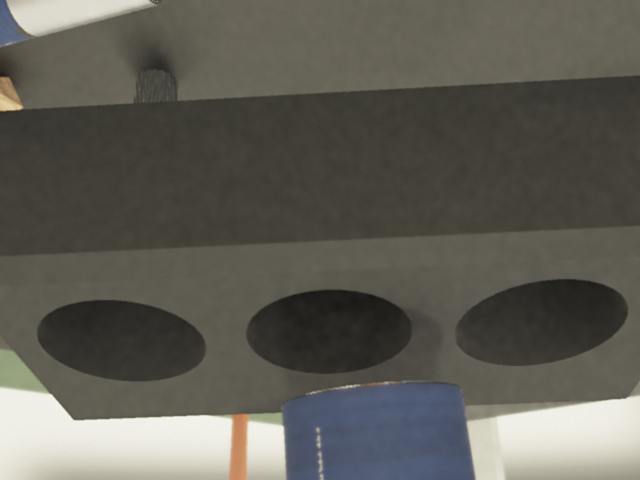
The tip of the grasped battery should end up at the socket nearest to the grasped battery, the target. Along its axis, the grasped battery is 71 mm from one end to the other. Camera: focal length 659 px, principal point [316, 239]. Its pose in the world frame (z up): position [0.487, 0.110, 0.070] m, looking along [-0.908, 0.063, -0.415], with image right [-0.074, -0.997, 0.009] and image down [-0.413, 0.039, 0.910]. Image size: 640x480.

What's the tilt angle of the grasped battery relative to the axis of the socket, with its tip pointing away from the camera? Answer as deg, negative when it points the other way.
-17.3
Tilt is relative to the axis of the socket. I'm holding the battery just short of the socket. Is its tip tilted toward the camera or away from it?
Toward the camera.
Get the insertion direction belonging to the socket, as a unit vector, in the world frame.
[-0.23, 0.03, -0.97]
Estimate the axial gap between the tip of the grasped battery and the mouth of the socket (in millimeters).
9.6 mm
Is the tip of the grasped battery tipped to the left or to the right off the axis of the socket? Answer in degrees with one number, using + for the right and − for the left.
-2.7
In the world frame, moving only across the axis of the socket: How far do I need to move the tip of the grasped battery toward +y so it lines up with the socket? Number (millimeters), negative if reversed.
+4.7
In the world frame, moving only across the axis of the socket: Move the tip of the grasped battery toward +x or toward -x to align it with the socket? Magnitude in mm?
-x, 2.1 mm
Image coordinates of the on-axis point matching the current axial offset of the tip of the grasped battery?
[331, 405]
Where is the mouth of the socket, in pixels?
[329, 335]
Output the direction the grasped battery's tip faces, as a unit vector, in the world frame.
[0.07, 0.07, -1.00]
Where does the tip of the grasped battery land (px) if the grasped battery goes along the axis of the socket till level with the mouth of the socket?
[365, 325]
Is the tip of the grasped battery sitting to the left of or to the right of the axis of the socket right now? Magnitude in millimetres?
right, 4.7 mm
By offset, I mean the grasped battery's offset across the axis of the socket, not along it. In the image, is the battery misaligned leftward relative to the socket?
No
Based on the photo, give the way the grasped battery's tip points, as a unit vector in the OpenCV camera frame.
[-0.08, -0.93, 0.36]
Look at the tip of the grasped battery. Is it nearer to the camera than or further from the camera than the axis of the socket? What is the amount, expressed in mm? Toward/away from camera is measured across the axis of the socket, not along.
nearer, 2.2 mm
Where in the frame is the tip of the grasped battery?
[370, 395]
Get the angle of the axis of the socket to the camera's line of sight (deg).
60.2°
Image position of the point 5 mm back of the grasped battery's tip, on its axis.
[375, 440]
